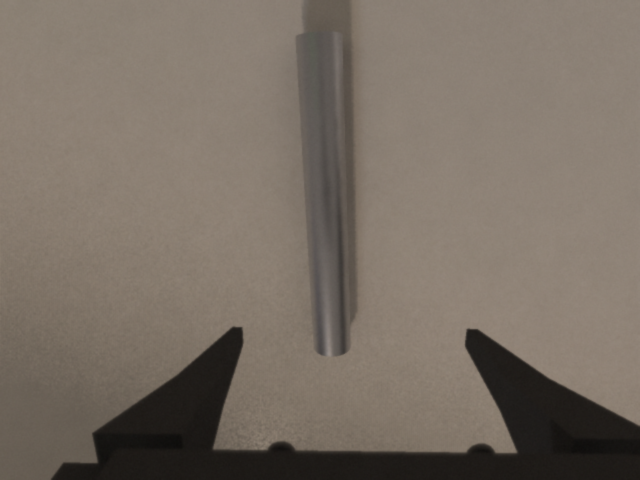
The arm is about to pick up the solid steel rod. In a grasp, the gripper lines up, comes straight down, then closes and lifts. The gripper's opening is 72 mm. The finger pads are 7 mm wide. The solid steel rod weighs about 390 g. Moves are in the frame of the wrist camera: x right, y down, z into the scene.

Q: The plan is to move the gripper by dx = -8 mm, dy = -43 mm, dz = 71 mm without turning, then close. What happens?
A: It's held firmly, and lifts cleanly.

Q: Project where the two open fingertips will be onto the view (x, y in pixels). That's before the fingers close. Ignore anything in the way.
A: (254, 215) and (398, 216)

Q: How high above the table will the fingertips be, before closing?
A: 7 mm
